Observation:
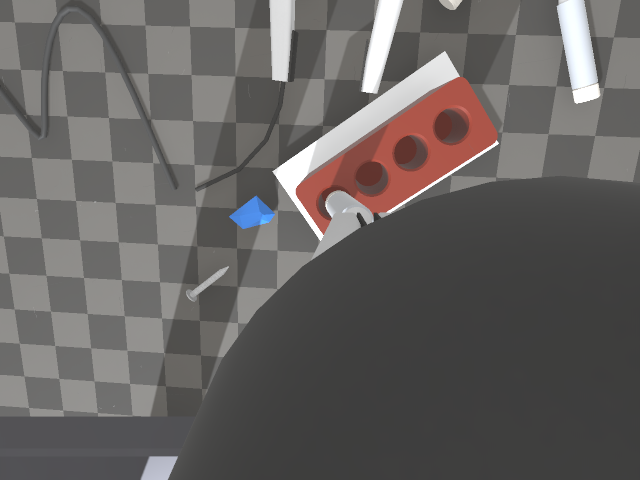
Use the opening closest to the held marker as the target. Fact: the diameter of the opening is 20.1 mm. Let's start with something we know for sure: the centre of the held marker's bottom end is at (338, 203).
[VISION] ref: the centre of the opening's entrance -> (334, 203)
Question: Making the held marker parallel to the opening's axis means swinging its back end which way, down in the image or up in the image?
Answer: Down

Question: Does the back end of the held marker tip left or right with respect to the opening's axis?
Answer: Right

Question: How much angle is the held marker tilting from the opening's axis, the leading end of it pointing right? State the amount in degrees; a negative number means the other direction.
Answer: -7

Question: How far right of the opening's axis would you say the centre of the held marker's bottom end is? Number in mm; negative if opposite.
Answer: 3

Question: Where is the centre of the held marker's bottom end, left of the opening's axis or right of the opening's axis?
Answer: Right
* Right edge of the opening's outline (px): (350, 203)
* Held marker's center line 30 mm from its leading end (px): (344, 210)
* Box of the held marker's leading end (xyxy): [326, 192, 349, 215]
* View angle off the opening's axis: 9°
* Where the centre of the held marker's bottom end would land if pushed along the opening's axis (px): (338, 203)
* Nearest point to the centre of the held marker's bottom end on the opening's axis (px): (334, 203)
